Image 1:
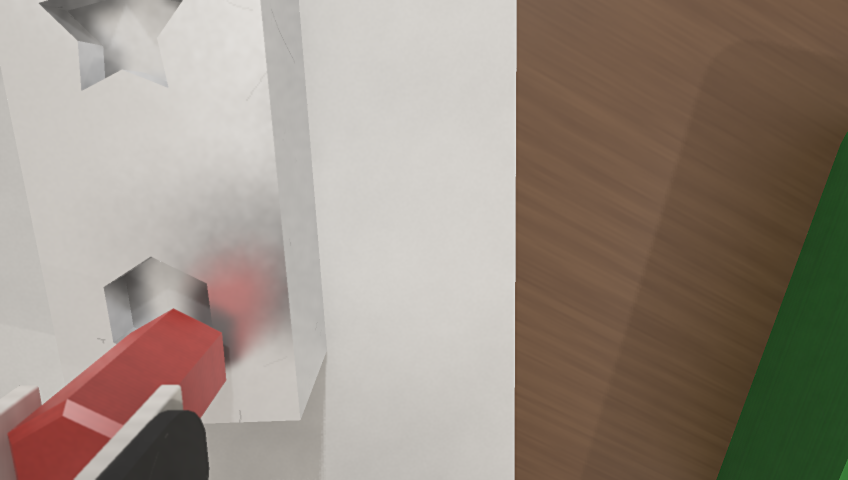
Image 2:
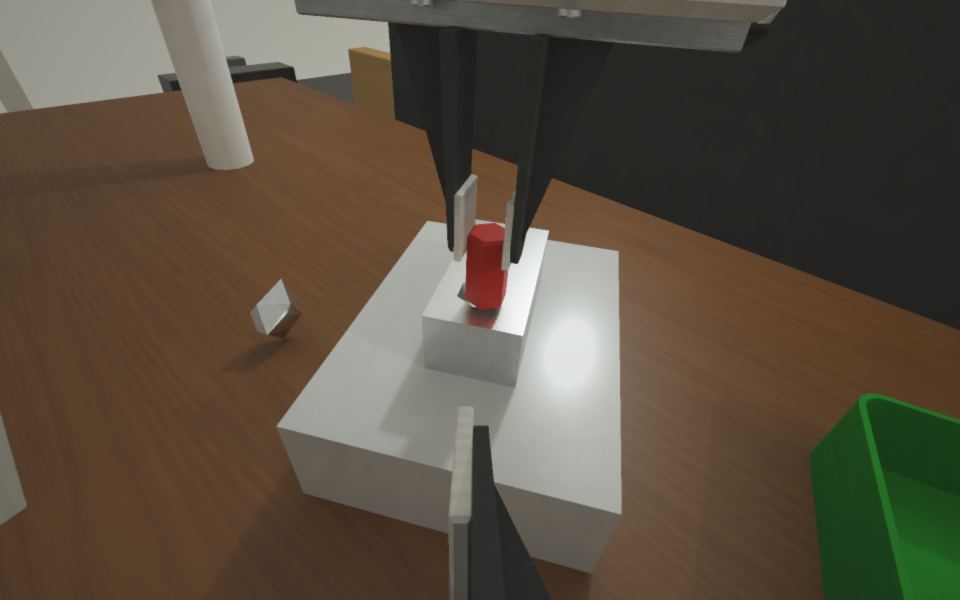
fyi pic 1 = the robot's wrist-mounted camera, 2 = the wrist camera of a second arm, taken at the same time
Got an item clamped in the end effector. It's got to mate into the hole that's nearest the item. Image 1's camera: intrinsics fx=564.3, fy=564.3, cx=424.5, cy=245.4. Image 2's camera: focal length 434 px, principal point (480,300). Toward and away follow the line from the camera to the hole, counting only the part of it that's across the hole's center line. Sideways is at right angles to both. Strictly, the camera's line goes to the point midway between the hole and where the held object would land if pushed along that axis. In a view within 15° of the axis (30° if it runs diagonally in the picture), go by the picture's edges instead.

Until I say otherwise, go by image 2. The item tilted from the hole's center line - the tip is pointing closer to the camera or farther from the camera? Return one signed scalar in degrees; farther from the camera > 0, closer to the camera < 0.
1

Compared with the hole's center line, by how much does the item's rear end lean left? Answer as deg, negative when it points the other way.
0

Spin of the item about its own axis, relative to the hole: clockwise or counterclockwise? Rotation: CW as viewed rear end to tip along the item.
Clockwise

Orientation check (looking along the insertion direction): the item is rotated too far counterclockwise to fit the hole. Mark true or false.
False

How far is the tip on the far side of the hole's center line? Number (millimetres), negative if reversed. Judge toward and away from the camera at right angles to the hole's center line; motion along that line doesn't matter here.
-6.5

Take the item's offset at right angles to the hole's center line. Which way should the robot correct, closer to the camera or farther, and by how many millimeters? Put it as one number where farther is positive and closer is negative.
+6.5 mm
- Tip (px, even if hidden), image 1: (181,353)
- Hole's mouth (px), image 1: (159,313)
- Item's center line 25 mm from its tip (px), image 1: (91,451)
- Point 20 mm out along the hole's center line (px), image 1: (85,371)
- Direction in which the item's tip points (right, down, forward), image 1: [-0.02, -0.25, 0.97]
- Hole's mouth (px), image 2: (479,292)
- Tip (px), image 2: (485,298)
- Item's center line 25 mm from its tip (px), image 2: (489,241)
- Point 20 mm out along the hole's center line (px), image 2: (482,248)
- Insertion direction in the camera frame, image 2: [-0.04, 0.79, 0.62]
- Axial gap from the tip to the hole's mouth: 2.3 mm
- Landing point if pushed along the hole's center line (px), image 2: (485,303)
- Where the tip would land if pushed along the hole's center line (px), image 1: (187,347)

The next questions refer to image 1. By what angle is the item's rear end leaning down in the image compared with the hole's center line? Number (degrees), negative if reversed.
1
